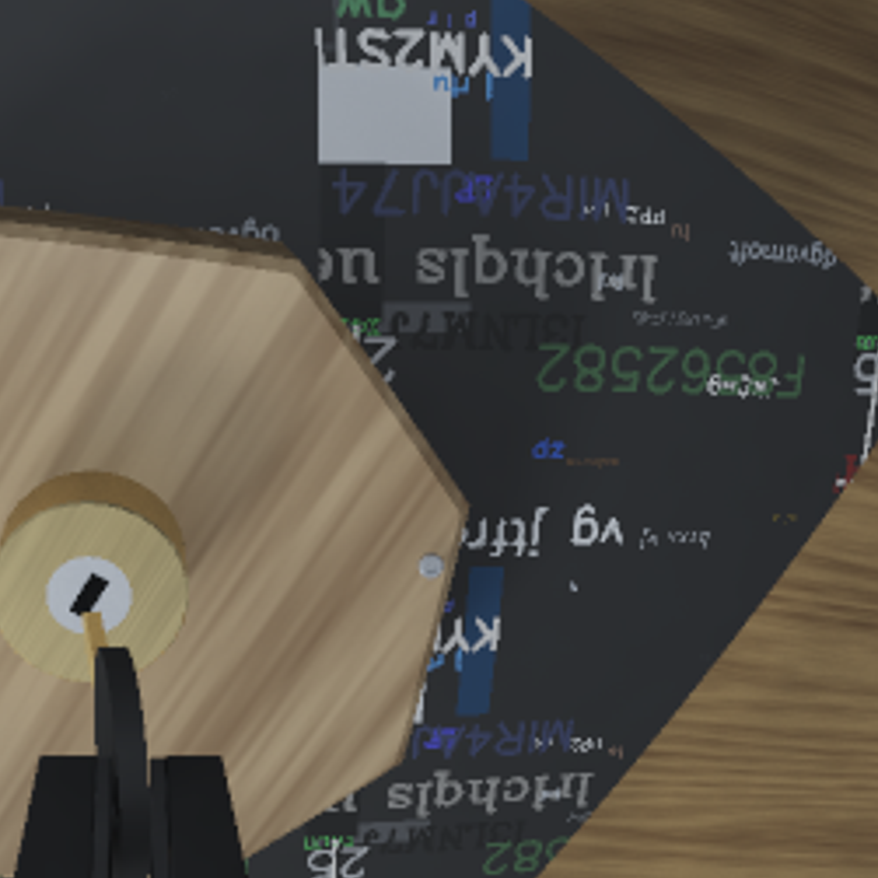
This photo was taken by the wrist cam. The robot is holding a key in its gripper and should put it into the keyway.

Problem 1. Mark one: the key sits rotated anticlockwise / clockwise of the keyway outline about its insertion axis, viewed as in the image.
anticlockwise
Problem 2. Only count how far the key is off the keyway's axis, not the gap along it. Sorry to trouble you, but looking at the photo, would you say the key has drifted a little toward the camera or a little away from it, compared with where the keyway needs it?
toward
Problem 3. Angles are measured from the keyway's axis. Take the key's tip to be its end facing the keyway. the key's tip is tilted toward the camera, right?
yes
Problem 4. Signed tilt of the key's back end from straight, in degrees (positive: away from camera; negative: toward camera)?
+3.7°
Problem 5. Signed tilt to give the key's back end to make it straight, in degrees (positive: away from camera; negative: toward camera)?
-3.7°
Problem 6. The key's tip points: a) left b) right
a
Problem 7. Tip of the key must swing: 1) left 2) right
2
